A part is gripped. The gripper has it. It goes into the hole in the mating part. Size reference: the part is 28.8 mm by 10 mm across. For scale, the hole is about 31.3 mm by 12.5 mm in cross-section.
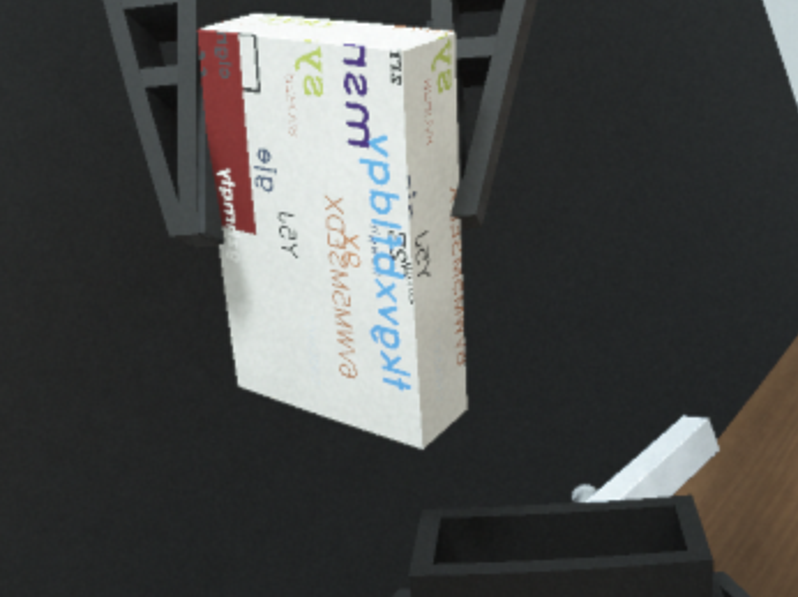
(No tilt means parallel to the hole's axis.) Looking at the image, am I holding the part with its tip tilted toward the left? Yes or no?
Yes
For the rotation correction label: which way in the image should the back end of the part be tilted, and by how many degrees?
Left, 2°
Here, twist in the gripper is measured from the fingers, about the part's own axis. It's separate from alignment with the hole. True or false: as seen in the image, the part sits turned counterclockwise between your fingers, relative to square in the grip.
False
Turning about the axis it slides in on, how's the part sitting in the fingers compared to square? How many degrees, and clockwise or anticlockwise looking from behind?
29 degrees clockwise
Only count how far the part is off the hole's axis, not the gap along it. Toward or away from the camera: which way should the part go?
Toward the camera
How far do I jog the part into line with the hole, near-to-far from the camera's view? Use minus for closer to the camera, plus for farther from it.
-6 mm
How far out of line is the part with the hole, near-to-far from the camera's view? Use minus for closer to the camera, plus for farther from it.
+6 mm
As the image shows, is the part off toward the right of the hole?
No
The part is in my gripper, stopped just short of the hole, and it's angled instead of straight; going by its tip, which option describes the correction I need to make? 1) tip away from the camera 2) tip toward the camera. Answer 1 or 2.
2
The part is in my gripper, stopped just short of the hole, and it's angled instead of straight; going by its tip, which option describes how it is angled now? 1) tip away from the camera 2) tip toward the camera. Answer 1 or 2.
1
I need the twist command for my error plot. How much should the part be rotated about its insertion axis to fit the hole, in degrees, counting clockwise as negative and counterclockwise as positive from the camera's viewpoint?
28°
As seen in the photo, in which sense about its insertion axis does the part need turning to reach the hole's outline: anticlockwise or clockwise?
anticlockwise
